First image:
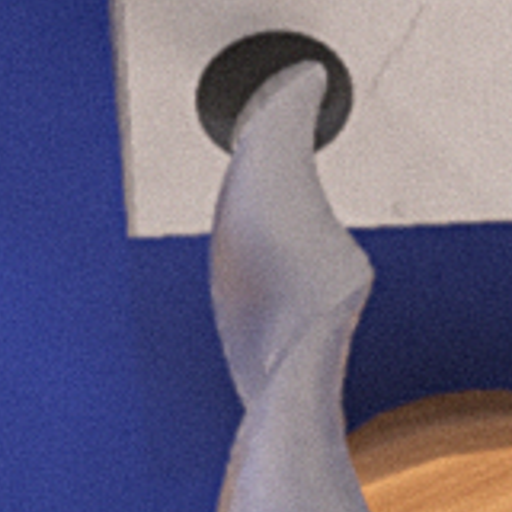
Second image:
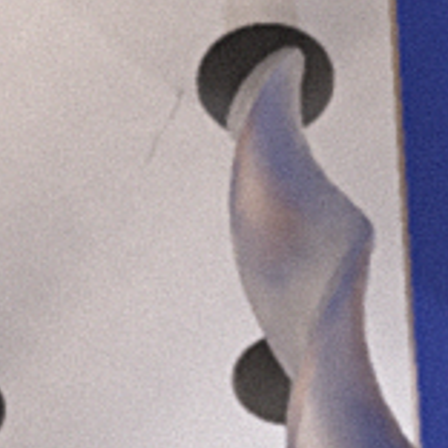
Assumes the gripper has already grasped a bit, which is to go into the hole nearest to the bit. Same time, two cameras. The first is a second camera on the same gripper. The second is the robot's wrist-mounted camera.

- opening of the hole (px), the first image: (274, 98)
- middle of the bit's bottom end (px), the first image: (278, 111)
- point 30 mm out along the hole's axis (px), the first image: (336, 336)
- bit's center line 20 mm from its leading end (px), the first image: (289, 263)
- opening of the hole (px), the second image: (265, 81)
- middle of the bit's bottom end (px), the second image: (265, 94)
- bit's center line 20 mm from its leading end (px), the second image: (300, 229)
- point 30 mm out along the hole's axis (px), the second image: (281, 299)
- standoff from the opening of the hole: 2.1 mm
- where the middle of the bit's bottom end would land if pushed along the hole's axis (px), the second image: (264, 82)
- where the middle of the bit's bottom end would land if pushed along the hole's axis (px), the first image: (275, 98)
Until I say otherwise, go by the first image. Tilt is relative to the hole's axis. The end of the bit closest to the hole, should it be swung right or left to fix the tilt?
It should be swung left.
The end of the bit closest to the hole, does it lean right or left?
It leans right.
